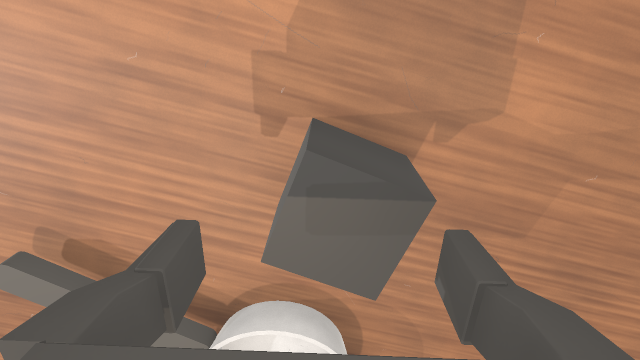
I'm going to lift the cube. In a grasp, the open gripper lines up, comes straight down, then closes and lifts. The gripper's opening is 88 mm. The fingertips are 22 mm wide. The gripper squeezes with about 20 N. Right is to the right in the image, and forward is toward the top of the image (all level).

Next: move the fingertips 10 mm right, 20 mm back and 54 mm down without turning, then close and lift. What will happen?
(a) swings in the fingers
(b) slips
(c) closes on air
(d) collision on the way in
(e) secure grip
e
